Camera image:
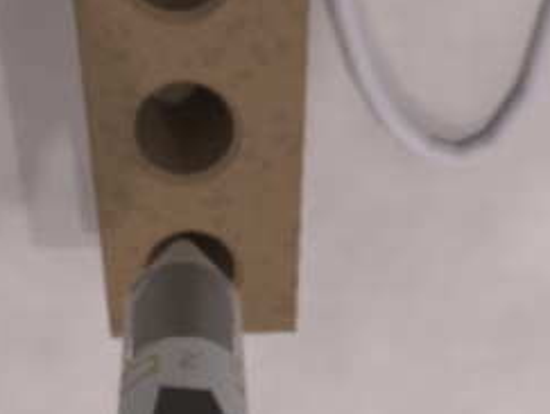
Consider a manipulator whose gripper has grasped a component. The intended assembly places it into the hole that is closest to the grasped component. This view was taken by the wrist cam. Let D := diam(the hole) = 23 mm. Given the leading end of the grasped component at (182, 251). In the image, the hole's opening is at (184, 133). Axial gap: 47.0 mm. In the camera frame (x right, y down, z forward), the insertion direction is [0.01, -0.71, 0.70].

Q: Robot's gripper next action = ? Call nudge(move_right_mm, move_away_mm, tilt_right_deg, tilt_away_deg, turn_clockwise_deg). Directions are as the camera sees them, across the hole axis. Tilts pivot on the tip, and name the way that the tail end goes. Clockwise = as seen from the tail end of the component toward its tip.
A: nudge(0.4, -0.2, 0, 0, 0)
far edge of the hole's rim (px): (184, 179)
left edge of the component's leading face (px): (168, 251)
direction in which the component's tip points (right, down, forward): [0.00, -0.71, 0.71]
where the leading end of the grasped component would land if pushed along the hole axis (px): (182, 134)
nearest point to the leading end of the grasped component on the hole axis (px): (184, 250)
